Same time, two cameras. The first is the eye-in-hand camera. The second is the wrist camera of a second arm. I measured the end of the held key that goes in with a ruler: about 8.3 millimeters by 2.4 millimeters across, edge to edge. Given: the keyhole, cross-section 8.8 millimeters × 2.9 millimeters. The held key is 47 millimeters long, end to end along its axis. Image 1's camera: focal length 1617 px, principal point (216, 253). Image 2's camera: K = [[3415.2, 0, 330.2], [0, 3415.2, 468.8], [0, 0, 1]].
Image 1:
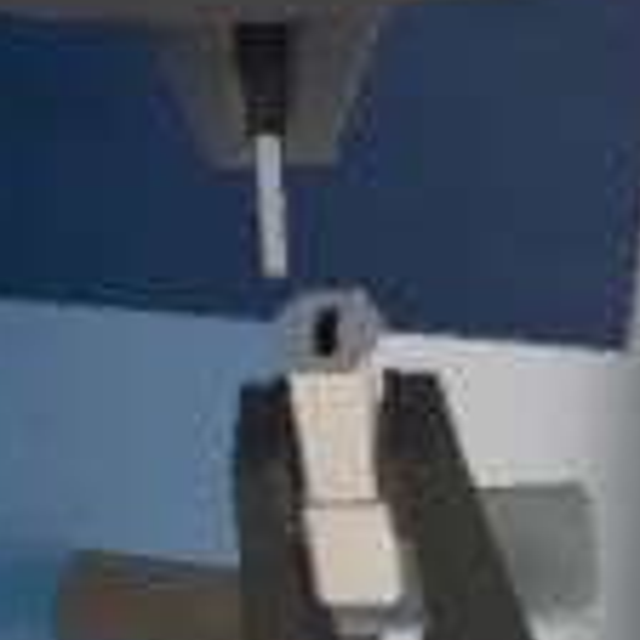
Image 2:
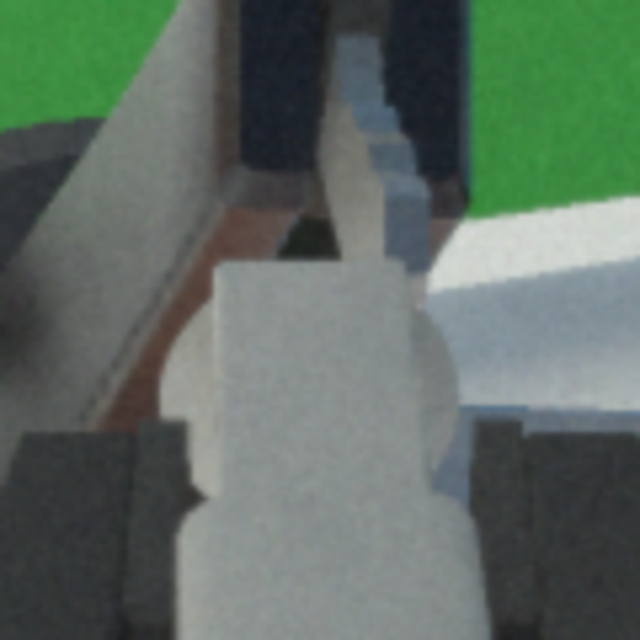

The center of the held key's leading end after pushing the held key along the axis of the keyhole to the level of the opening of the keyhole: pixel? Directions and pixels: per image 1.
(286, 333)
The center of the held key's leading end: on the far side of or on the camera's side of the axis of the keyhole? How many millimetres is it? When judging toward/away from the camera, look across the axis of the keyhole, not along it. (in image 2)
far side, 0.5 mm
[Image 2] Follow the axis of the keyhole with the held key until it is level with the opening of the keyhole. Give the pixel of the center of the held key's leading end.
(415, 401)
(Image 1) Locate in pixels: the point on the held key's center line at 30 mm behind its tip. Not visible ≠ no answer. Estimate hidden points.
(261, 56)
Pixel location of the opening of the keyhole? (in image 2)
(310, 401)
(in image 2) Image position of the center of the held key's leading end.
(403, 295)
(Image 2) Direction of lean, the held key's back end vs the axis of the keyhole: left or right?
left
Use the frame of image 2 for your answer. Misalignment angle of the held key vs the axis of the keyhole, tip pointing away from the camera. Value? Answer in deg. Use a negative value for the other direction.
3
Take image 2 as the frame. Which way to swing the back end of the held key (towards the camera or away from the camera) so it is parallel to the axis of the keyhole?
away
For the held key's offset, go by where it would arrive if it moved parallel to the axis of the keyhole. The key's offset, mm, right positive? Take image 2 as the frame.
5.0 mm
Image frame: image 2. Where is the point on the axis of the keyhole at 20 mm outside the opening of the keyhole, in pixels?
(298, 217)
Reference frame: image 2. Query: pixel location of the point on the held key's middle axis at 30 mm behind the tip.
(333, 36)
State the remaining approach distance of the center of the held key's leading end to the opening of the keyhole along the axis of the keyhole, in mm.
11.0 mm
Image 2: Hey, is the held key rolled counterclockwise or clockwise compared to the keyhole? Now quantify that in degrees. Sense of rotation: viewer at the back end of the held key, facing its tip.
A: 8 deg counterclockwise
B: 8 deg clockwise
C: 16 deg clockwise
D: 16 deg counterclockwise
A
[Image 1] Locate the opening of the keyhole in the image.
(326, 331)
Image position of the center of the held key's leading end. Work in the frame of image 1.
(274, 268)
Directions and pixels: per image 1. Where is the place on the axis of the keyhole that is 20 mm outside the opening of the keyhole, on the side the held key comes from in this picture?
(307, 208)
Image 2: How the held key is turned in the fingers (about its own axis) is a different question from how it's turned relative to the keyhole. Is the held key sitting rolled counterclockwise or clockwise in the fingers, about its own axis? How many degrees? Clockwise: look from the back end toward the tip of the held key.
counterclockwise, 2 deg
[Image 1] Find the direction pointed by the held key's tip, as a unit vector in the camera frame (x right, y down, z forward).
[0.07, 0.79, 0.61]
